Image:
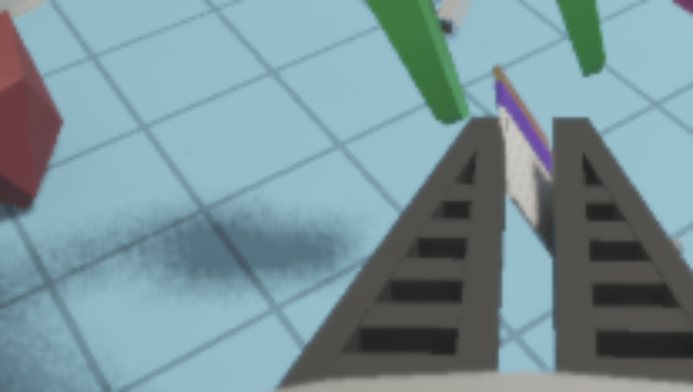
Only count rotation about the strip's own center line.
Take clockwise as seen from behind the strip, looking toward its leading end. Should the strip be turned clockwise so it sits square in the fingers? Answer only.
Yes
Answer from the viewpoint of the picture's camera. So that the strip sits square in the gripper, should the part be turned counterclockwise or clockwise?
Clockwise
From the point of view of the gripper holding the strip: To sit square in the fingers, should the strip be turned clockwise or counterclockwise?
Clockwise
